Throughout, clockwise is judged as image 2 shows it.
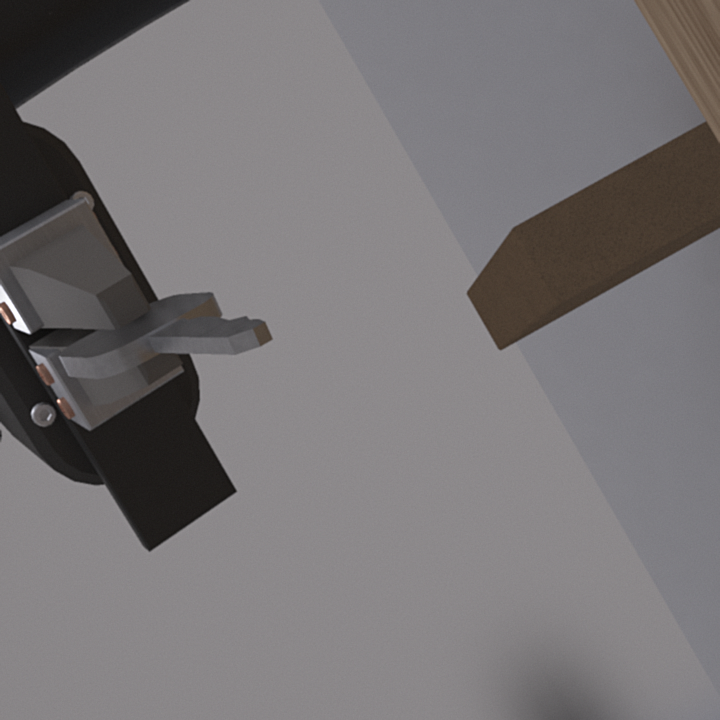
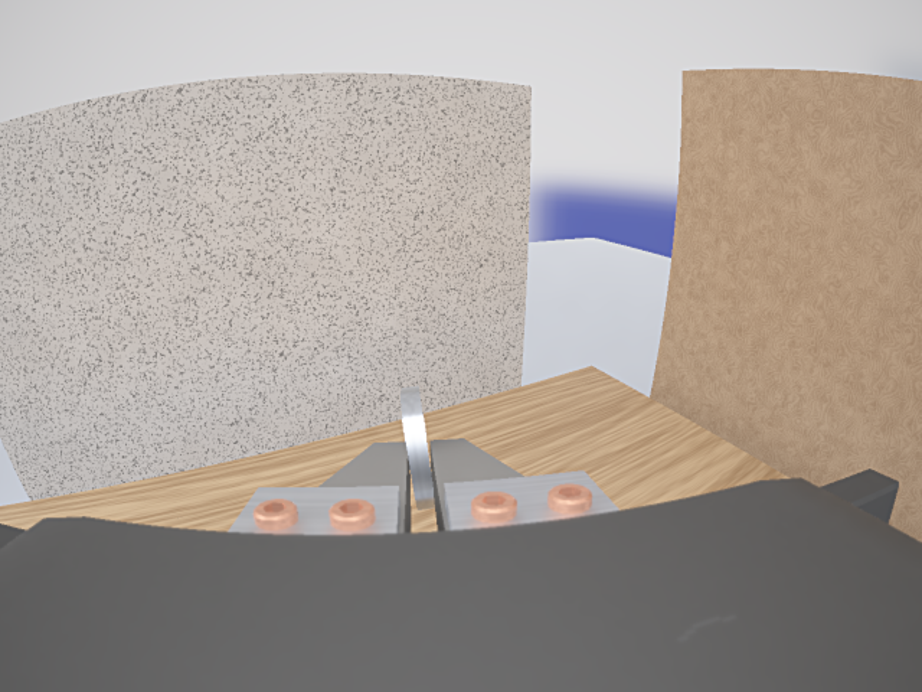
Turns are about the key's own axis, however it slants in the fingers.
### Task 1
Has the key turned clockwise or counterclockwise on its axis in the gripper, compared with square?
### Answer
counterclockwise

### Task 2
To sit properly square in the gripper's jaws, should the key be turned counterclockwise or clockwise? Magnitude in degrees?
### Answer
5.1 degrees clockwise

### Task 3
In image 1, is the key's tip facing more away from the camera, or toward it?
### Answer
toward

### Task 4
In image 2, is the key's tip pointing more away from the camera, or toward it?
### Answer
away
